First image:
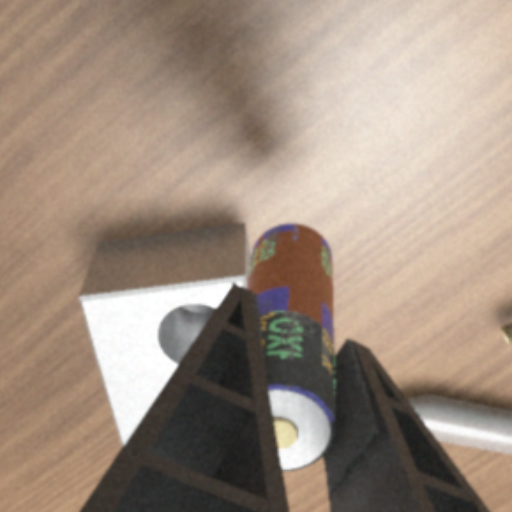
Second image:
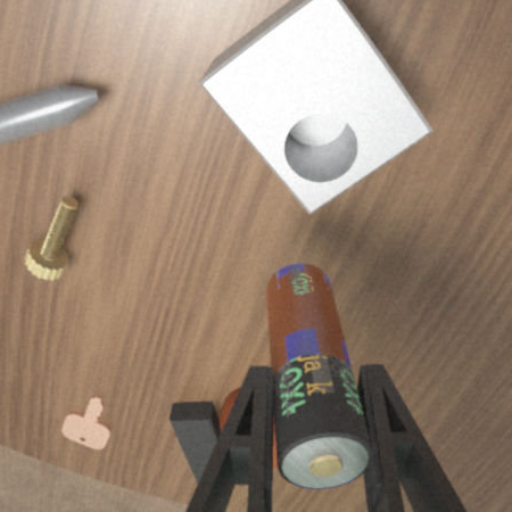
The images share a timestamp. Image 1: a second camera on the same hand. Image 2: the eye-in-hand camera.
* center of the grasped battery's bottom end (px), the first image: [291, 259]
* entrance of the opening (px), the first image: [196, 336]
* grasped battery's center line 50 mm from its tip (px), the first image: [283, 370]
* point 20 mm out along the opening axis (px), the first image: [192, 375]
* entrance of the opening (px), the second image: [321, 148]
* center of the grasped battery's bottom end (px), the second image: [298, 290]
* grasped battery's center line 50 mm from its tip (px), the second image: [315, 401]
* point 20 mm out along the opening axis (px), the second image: [325, 174]
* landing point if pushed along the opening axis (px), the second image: [297, 263]
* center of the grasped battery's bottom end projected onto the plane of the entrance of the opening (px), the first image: [289, 232]

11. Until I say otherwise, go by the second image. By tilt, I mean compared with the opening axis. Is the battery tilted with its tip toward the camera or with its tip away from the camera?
It's tilted 2° with its tip away from the camera.

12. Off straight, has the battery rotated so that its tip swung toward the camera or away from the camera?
Away from the camera

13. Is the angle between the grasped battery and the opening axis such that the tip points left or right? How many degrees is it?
left, 4 degrees

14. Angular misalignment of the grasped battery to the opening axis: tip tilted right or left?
left

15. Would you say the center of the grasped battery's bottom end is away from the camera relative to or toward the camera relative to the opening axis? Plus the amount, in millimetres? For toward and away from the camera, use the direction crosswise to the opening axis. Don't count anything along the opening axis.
away, 42 mm

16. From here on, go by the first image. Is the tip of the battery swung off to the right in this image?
Yes.

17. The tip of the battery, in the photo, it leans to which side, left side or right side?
right
